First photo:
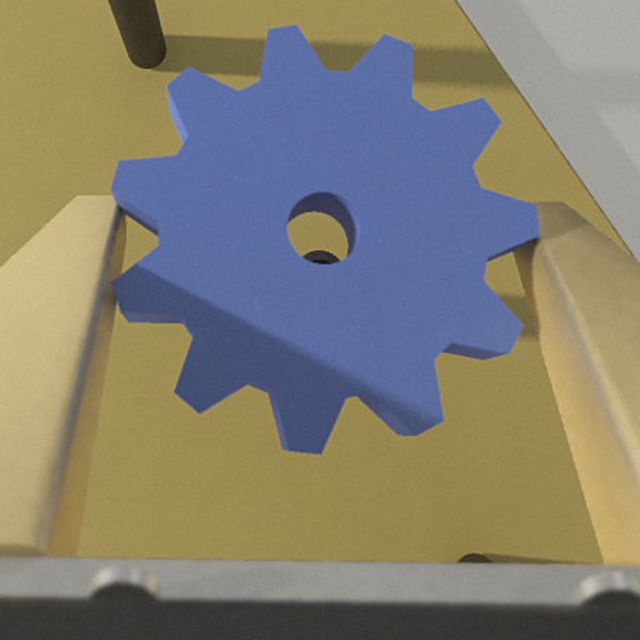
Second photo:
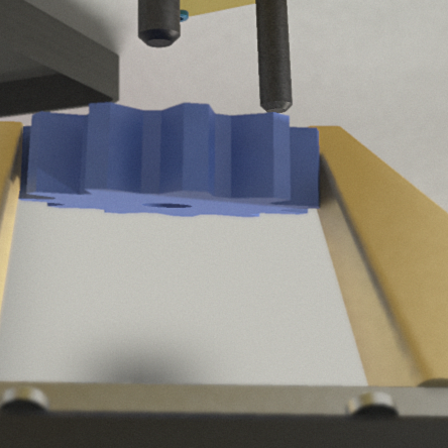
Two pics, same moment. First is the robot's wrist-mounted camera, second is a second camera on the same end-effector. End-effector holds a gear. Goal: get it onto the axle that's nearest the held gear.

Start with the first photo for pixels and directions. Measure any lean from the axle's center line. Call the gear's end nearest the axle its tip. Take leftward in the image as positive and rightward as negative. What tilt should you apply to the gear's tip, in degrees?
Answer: -1.7°
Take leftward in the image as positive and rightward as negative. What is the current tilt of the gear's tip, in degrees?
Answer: 1.7°
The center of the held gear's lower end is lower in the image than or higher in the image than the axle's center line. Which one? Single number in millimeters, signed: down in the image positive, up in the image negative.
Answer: -2.5
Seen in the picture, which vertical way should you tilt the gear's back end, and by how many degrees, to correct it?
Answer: Down, 2.6°
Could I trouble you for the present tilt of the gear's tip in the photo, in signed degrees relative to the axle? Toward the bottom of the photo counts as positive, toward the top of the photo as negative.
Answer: +2.6°
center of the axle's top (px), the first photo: (320, 276)
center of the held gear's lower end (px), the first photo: (314, 245)
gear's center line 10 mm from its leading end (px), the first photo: (322, 230)
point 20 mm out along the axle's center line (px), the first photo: (331, 261)
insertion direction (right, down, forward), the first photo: [0.00, 0.22, 0.97]
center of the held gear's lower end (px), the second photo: (168, 132)
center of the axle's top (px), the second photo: (159, 43)
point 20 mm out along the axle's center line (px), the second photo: (159, 161)
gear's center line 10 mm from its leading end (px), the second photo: (167, 193)
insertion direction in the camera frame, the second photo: [0.01, -0.96, 0.29]
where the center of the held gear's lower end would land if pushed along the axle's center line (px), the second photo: (168, 48)
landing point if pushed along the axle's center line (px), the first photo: (307, 257)
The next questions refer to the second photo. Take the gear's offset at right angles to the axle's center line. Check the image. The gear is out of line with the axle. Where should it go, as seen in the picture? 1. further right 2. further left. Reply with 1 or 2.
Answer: 2
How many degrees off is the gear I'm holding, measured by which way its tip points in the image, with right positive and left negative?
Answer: 1.8°
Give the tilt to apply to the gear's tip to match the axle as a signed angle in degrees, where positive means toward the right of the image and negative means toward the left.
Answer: -1.8°
